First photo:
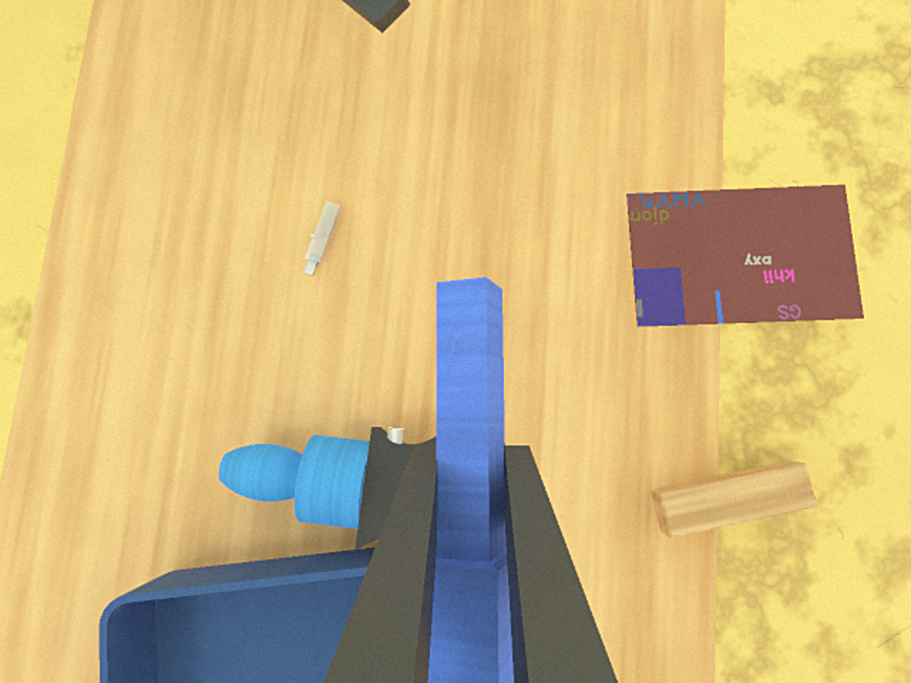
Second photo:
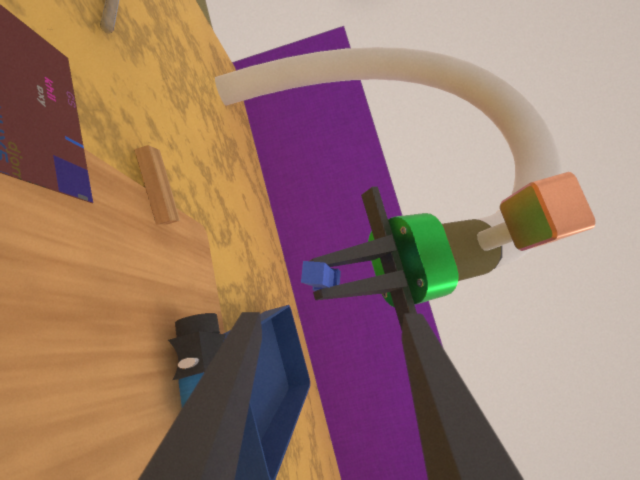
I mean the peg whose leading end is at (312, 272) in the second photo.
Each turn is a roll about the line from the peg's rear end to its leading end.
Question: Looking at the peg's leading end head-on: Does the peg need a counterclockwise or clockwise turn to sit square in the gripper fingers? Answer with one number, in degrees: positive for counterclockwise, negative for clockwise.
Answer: 20
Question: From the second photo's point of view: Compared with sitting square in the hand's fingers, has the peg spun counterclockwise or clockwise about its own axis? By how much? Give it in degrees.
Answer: 20° clockwise
